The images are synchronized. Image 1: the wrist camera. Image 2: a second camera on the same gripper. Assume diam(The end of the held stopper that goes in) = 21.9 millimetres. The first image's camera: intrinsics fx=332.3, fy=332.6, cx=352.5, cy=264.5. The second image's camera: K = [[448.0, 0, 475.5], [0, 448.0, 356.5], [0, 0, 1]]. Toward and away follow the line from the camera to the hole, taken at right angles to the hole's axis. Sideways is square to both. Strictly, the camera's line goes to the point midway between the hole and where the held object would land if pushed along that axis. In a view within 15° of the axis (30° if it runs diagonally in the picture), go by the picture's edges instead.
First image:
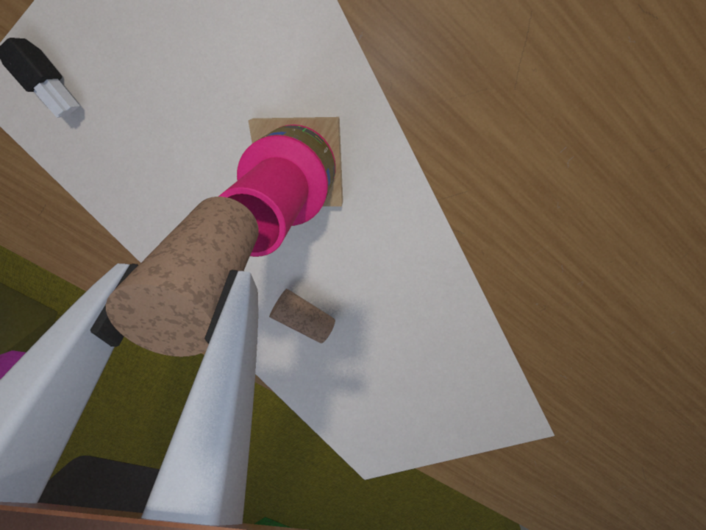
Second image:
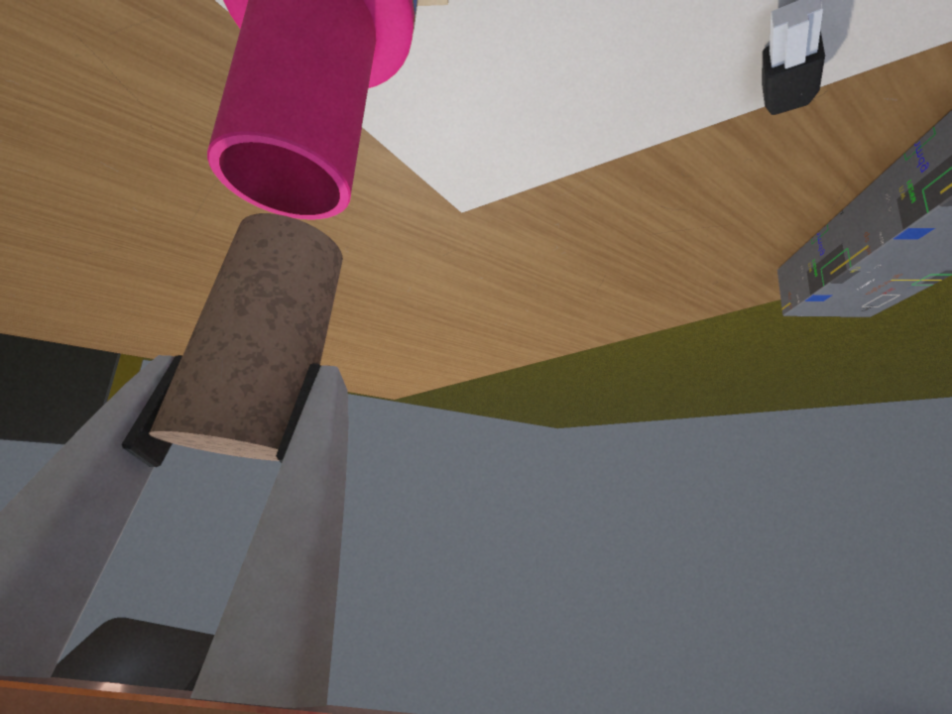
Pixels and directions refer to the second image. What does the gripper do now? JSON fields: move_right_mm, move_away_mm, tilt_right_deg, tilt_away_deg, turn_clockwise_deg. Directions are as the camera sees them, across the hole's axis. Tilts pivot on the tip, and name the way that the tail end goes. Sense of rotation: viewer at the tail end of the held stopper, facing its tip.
{"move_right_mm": -4.2, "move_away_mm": -3.1, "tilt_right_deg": 5, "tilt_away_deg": 5, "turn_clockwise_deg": 0}
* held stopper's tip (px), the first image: (226, 225)
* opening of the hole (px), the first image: (248, 224)
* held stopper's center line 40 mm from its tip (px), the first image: (166, 317)
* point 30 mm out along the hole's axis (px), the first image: (210, 268)
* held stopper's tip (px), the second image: (292, 246)
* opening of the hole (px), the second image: (282, 183)
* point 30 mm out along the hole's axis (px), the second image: (253, 321)
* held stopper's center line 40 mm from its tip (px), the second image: (232, 437)
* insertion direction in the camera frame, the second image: [0.07, -0.96, 0.27]
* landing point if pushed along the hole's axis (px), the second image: (302, 197)
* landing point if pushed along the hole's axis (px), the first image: (240, 211)

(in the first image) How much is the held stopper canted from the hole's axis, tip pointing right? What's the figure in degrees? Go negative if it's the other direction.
-6

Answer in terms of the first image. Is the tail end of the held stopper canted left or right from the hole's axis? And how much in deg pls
right, 6 degrees
